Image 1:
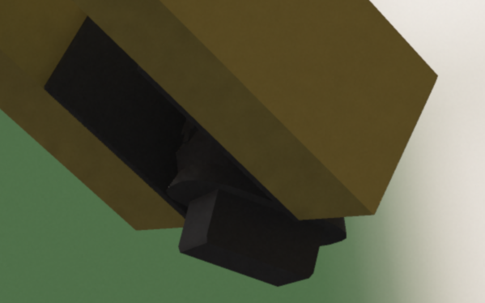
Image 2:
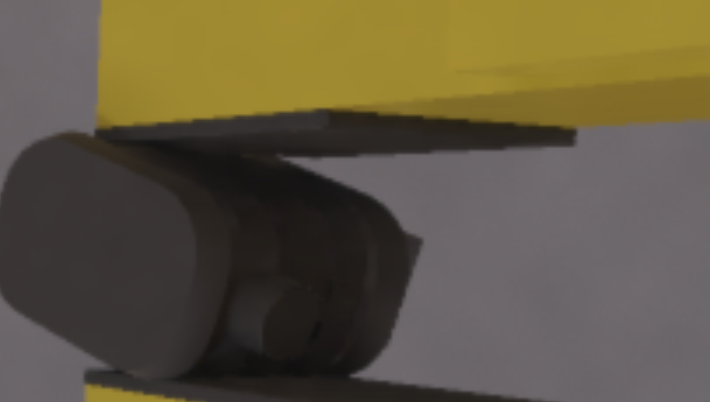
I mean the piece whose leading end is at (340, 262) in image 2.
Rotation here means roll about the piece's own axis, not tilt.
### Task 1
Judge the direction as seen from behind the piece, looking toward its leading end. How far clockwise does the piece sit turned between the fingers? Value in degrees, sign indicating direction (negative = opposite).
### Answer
19
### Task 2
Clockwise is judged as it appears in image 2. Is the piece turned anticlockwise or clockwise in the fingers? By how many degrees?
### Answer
Clockwise, 19°
